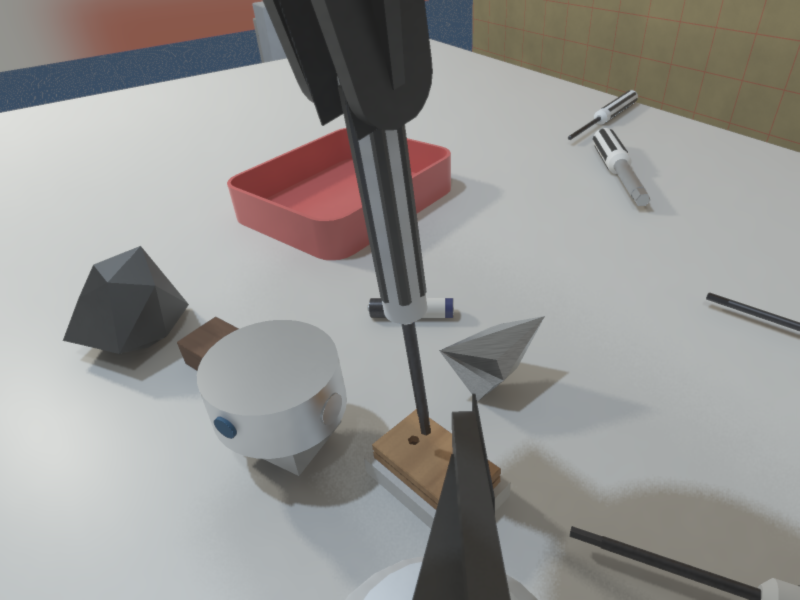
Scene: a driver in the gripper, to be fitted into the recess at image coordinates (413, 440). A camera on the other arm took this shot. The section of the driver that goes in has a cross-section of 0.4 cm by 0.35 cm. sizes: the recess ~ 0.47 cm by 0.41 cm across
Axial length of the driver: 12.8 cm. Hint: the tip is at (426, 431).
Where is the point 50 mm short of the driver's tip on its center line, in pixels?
(409, 329)
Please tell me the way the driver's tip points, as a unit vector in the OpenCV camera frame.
[0.13, 0.76, 0.64]
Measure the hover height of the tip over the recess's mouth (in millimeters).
11 mm
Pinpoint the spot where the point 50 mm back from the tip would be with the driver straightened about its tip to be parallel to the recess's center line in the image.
(419, 321)
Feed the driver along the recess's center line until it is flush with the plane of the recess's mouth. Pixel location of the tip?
(427, 451)
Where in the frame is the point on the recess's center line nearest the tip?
(412, 420)
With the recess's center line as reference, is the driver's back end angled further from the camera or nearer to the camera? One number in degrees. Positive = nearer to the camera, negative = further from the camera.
3
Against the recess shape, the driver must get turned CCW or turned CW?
CCW
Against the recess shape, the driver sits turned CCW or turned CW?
CW
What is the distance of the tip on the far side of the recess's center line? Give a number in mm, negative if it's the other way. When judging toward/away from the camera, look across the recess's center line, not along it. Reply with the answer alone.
-5
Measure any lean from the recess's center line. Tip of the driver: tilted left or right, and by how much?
Right by 4°
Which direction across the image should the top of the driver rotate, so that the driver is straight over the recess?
Right
